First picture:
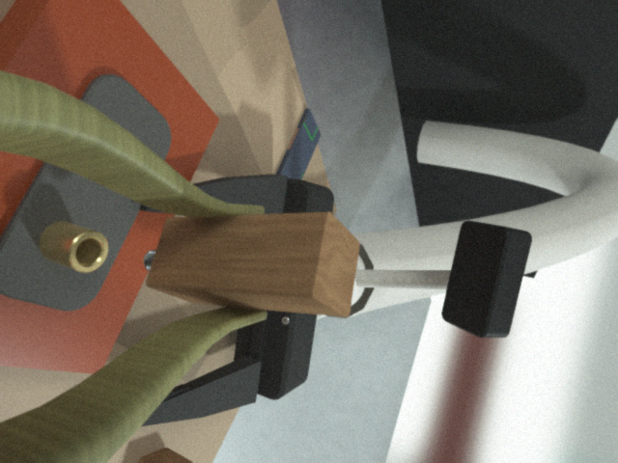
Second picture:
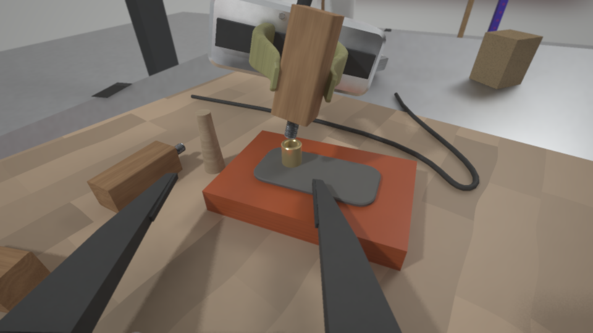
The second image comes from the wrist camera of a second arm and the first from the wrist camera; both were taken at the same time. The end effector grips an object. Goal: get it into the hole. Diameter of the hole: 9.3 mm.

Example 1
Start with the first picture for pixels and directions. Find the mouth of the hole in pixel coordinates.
[90, 252]
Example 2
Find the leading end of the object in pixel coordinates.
[152, 260]
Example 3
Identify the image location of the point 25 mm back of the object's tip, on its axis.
[205, 262]
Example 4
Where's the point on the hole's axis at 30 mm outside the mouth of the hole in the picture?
[155, 274]
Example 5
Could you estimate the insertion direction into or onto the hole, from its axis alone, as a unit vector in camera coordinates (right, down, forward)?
[-0.89, -0.22, 0.41]
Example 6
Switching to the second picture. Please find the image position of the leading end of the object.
[290, 136]
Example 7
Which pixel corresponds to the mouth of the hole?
[291, 143]
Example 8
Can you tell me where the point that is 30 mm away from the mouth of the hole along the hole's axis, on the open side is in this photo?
[290, 104]
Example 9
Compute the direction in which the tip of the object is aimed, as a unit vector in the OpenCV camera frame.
[-0.22, 0.83, 0.52]
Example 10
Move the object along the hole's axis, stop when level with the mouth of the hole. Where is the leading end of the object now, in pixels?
[290, 154]
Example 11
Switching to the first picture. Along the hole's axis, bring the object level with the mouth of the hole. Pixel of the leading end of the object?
[124, 251]
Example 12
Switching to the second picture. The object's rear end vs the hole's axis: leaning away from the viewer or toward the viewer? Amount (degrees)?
4° away
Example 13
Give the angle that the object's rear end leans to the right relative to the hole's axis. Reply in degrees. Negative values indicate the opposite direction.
13
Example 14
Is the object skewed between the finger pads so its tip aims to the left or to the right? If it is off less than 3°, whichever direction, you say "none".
none
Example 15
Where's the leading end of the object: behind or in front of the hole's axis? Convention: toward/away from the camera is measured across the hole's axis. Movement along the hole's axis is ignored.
In front
